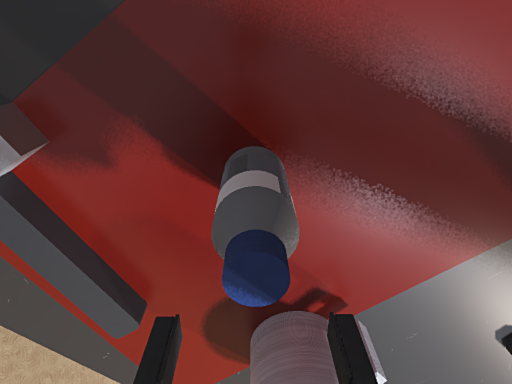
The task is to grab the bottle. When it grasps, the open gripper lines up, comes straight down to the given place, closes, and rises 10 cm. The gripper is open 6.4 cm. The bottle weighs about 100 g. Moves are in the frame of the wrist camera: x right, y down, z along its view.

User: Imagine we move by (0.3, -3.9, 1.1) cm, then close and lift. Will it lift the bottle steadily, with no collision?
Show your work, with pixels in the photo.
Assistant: Open fingertips: (191, 232) and (328, 231)
Their height above the table: 8.7 cm
Way in: clear.
The fingers overlap it by 2.6 cm from their tips.
Width at the pads: 3.4 cm
Once gripped, the pads press on it about 30° from head-on.
Weight: about 100 g
Center of mass: (254, 208), 0.7 cm horizontally from the middle of where it's gripped
The pads can hold that.
Answer: Yes
